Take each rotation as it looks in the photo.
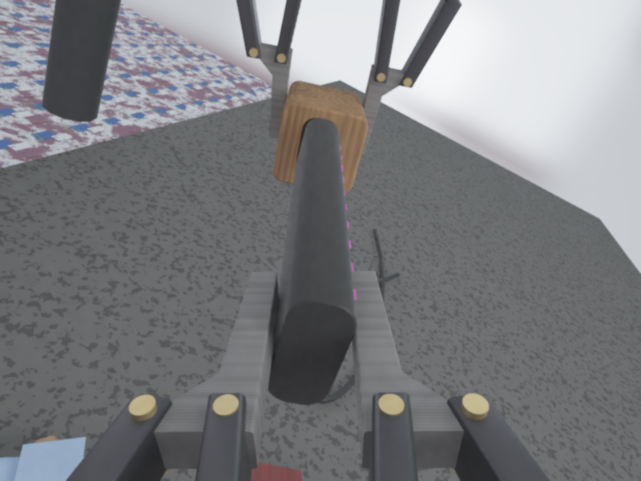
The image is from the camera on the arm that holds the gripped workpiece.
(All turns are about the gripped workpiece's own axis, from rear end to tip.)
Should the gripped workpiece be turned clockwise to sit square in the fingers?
no
